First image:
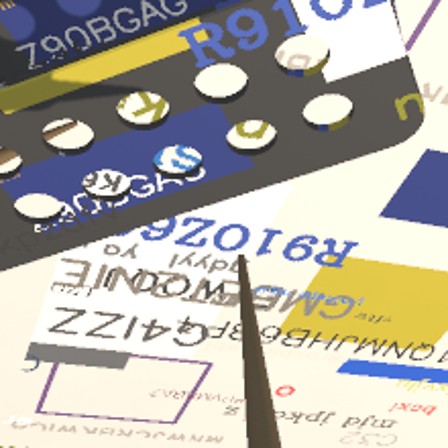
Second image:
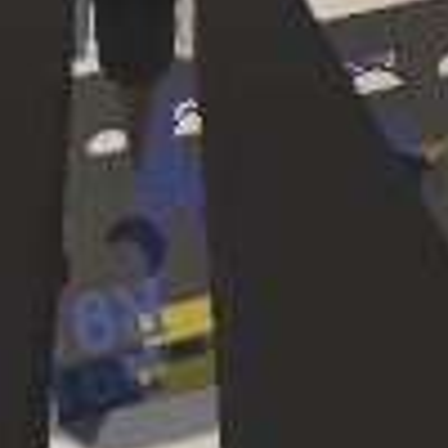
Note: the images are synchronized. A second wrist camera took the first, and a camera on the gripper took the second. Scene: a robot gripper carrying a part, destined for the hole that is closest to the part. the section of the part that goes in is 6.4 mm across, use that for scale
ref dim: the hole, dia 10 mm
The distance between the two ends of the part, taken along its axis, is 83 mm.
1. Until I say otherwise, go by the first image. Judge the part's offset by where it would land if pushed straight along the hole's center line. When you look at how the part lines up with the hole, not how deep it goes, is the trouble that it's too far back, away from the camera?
Yes
